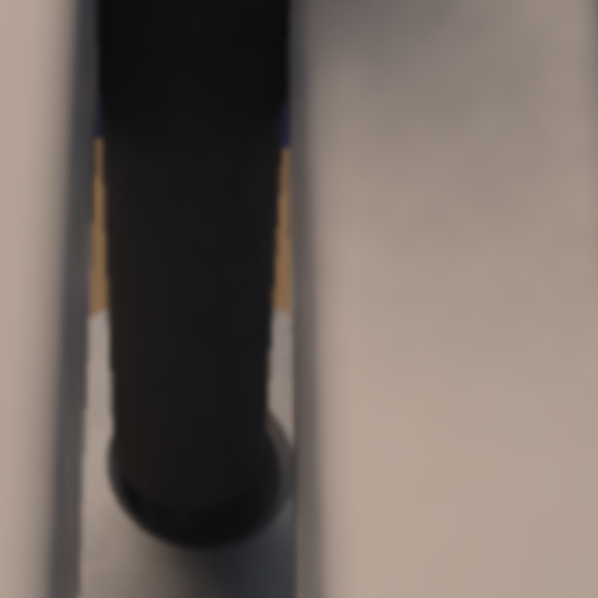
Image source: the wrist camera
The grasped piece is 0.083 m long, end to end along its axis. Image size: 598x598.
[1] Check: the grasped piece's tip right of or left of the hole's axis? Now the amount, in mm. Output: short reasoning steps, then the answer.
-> Tip at (189, 435), hole at (200, 462)
Gap along the axis ≈ 2.2 mm
Pushed straight in, it lands at (185, 460)
Its miss has a component of 14.7 px left
Scale that way ≈ 21.01 px/mm
Offset = 14.7 / 21.01 = 0.7 mm
=> left, 0.7 mm
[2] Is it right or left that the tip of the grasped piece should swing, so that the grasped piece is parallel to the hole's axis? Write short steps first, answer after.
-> Tip at (189, 435)
30 mm back along its center line: (192, 85)
If it were straight, that would be at (243, 36)
The difference has a component of 43.6 px left
At about 25.6 px/mm, that's 43.6 / 25.6 = 1.7 mm
Its upper end leans asin(1.7 / 30) = 3° that way, so its tip points right
=> left
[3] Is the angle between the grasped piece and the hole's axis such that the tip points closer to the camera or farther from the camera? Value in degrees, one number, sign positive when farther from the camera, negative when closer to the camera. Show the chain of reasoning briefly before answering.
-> If it were straight, the grasped piece would be seen about 30° from end-on
It's seen about 26° from end-on
Its upper end leans 30 - 26 = 4° closer to the camera, so its tip points farther from the camera
=> 4
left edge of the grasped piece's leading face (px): (112, 426)
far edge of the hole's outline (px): (210, 390)
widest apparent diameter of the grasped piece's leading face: 155 px
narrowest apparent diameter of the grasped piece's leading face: 145 px
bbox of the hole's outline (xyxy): [118, 389, 281, 539]
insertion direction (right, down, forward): [-0.08, 0.73, 0.68]
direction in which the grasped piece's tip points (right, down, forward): [-0.02, 0.68, 0.74]
